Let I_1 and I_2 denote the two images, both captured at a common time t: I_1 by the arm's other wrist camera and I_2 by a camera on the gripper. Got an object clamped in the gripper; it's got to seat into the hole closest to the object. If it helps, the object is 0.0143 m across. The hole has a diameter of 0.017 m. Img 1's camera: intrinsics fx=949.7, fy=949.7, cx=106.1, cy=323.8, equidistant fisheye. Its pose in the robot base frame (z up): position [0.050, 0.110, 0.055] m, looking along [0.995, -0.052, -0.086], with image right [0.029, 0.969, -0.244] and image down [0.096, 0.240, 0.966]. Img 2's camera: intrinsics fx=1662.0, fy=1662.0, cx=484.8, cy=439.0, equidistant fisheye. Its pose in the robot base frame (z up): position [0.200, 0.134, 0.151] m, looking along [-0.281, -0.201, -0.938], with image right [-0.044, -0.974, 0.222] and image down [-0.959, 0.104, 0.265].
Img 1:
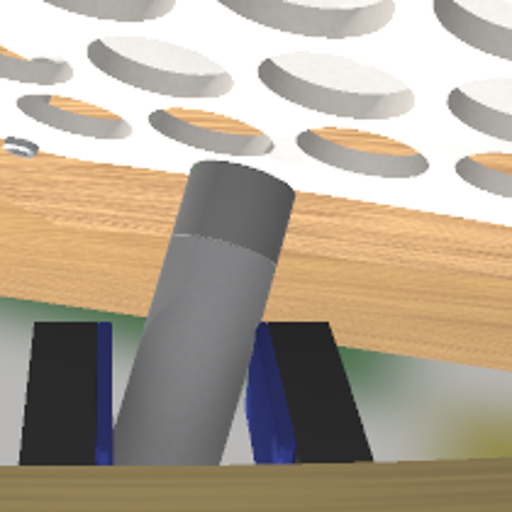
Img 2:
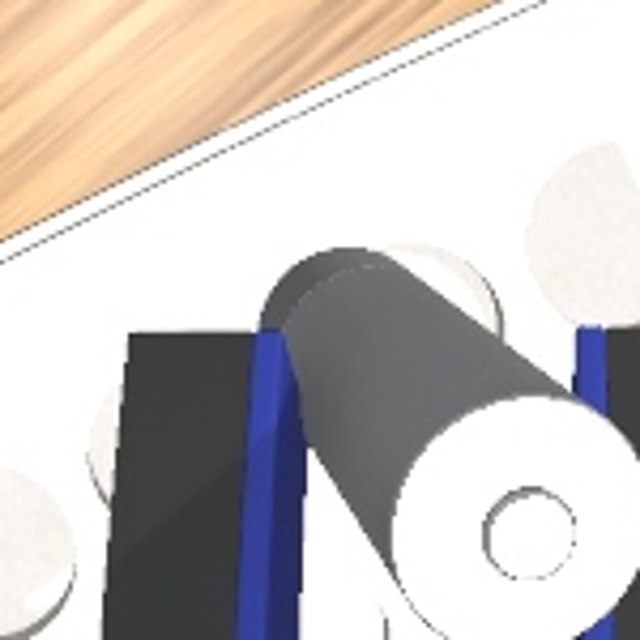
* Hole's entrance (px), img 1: (210,133)
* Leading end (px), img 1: (244,179)
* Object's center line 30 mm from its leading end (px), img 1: (181,398)
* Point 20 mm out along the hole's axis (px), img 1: (175,280)
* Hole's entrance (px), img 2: (407,342)
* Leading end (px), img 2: (345,334)
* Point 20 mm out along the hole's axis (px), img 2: (456,401)
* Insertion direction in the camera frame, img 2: [-0.22, -0.27, 0.94]
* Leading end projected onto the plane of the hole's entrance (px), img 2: (337,323)
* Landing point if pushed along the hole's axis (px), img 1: (251,148)

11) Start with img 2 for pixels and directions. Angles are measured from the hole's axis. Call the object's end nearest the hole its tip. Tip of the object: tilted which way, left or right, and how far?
2.5° to the left

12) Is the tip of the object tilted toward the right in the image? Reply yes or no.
no

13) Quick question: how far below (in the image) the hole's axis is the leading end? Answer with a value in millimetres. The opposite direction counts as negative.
-1.9

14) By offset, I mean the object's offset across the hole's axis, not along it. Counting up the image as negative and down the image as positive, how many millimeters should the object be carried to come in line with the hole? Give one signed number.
+1.9 mm

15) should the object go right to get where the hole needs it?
yes

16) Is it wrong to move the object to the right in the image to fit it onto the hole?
No
